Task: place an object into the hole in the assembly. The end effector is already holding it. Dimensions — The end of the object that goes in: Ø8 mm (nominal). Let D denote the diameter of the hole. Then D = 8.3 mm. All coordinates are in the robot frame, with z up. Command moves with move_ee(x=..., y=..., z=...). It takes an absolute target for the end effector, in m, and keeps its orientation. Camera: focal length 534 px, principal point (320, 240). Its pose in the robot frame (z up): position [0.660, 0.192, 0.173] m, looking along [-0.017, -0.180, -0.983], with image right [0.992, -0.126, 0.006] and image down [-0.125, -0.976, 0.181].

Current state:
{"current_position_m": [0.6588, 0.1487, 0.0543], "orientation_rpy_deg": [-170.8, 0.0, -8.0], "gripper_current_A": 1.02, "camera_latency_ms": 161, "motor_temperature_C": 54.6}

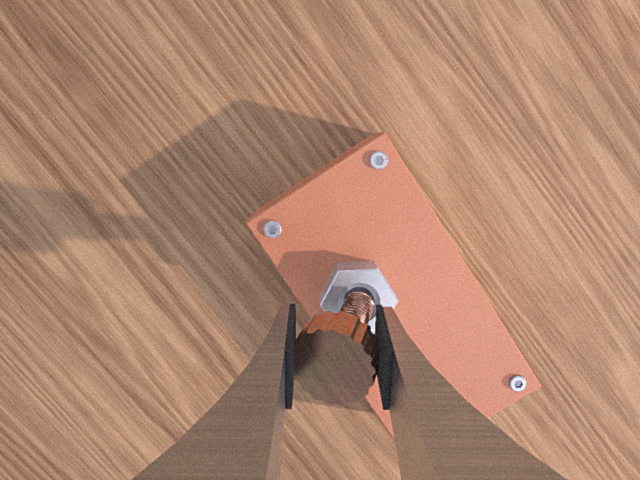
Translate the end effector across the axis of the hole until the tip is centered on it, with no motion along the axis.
move_ee(x=0.6589, y=0.1486, z=0.0543)
